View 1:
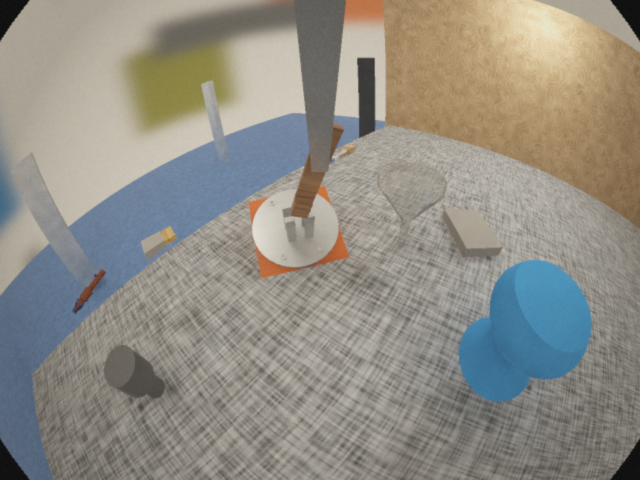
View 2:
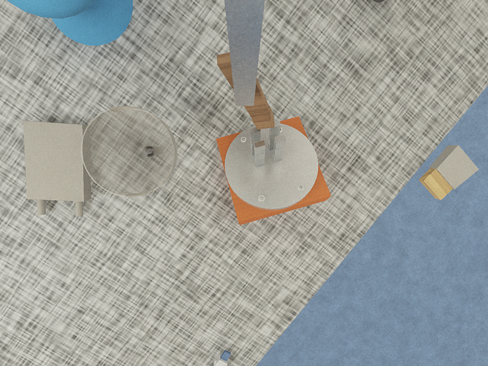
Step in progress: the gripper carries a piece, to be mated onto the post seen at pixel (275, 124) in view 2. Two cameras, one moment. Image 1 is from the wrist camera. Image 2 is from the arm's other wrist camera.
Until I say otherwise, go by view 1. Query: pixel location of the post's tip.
(289, 219)

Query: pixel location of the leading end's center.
(299, 212)

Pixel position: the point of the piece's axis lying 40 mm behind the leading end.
(313, 173)

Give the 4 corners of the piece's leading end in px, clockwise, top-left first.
(291, 206), (307, 209), (307, 218), (290, 216)

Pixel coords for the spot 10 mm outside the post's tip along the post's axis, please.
(288, 212)

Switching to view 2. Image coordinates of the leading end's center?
(265, 122)

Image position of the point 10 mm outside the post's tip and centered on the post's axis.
(276, 116)

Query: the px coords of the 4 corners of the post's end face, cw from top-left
(269, 123), (279, 120), (281, 125), (271, 128)

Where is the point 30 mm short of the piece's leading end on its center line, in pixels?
(255, 103)

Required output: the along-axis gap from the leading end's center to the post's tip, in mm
6 mm

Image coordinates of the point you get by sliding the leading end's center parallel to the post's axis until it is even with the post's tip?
(265, 127)

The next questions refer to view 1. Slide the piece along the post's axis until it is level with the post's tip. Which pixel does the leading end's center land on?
(299, 216)

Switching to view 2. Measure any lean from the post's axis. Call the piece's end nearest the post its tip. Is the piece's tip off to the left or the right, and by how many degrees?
The right, 12°

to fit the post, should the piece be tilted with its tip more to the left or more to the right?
left

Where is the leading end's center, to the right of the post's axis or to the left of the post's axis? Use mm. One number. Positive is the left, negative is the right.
+7

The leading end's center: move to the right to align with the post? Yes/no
Yes

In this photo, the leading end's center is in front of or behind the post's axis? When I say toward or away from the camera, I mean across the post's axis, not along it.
In front

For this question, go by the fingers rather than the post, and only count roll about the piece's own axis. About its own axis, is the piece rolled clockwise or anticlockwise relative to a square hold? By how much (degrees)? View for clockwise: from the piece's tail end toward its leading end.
Clockwise, 2 degrees

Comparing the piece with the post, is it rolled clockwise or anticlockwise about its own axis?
Clockwise

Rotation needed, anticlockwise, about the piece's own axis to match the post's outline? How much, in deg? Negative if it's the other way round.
+15

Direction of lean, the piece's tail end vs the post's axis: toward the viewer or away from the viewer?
Toward

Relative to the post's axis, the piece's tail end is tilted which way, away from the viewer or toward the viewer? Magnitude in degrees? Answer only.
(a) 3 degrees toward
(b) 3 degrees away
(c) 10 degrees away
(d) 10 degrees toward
d

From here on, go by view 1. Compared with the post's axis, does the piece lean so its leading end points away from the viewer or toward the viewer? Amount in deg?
Toward, 7 degrees

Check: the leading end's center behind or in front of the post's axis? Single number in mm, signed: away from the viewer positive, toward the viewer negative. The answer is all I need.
+1
